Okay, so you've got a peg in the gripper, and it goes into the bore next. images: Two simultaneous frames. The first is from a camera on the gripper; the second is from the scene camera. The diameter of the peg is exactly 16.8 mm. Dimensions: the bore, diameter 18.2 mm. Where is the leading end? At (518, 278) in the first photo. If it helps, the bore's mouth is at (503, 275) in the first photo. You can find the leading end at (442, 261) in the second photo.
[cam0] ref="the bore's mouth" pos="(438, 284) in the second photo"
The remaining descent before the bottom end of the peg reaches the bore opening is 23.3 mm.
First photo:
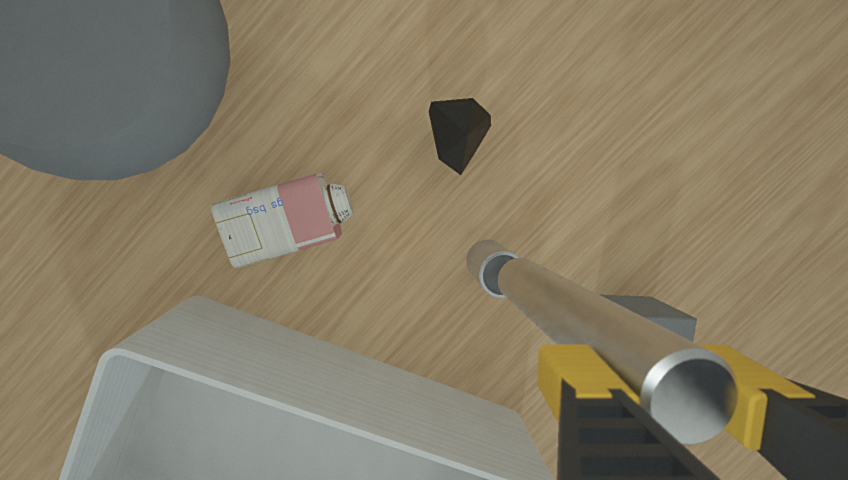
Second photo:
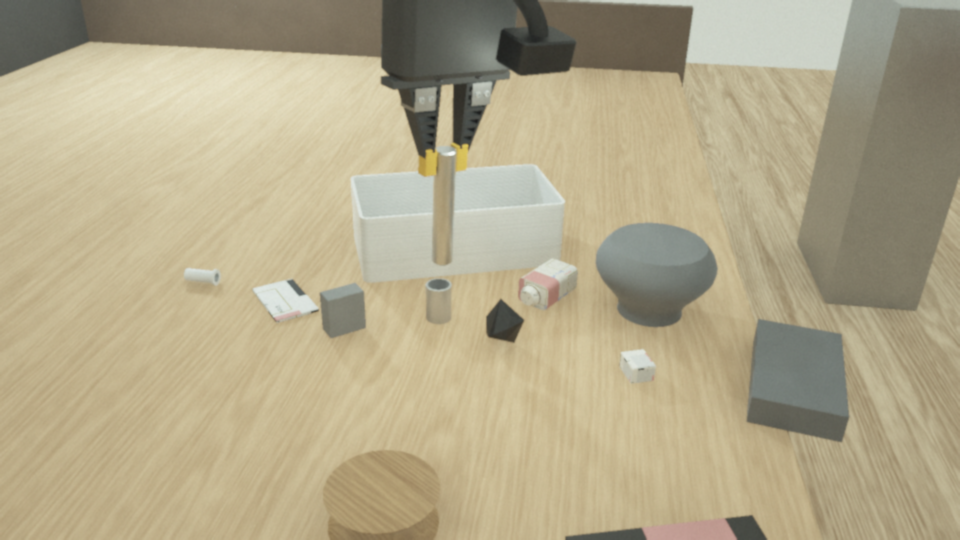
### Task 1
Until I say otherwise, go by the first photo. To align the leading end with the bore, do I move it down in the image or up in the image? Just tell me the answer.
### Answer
Down
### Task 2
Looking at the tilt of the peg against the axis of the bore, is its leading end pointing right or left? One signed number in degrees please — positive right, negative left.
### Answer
0
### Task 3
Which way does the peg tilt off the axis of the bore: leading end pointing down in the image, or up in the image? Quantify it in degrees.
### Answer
3 deg down
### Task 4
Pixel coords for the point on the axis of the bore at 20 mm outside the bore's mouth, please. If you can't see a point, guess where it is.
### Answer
(516, 287)
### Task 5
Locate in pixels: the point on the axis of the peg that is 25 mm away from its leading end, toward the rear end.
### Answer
(541, 294)
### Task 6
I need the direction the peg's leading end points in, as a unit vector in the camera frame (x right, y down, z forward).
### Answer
[-0.06, -0.12, 0.99]
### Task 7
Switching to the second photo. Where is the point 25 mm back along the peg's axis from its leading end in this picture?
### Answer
(442, 233)
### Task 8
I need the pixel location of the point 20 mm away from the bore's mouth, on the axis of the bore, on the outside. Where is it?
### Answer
(438, 262)
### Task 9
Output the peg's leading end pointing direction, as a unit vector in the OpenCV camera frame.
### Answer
[-0.05, 0.86, 0.50]
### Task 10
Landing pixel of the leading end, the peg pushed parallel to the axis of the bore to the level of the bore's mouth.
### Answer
(442, 286)
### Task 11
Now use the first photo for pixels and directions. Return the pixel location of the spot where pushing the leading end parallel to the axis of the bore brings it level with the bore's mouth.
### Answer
(502, 265)
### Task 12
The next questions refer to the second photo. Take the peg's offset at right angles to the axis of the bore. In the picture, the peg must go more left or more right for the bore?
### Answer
More left
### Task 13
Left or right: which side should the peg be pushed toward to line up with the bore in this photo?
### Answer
left
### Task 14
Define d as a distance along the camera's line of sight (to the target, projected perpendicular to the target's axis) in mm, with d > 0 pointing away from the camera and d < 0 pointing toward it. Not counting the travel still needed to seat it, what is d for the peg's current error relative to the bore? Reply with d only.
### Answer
-3.4
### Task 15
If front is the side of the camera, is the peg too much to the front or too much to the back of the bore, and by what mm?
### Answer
Too much to the front, 3.4 mm.
